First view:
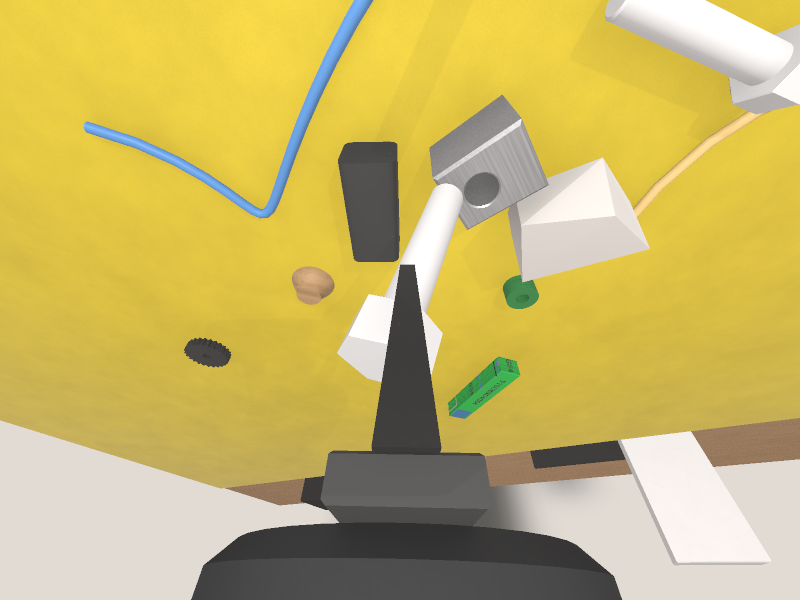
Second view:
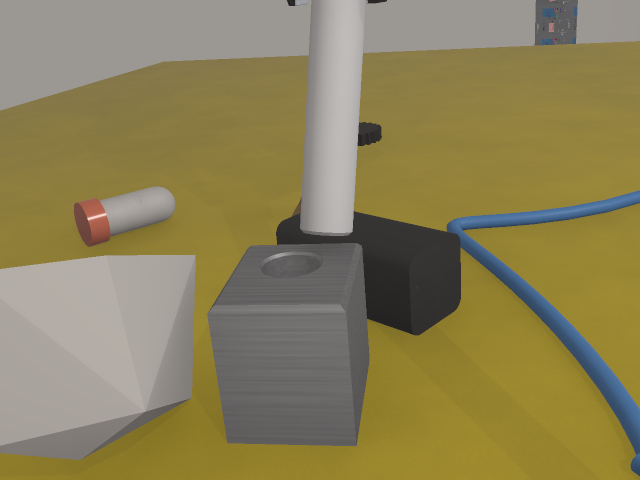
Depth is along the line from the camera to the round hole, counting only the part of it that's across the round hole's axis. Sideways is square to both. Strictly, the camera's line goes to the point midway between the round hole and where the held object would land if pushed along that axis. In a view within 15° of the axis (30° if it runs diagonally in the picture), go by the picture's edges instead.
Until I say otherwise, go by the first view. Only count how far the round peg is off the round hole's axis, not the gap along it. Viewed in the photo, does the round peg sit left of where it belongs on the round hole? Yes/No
Yes
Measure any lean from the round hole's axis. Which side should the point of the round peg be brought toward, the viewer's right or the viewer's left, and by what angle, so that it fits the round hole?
The viewer's left, 17°
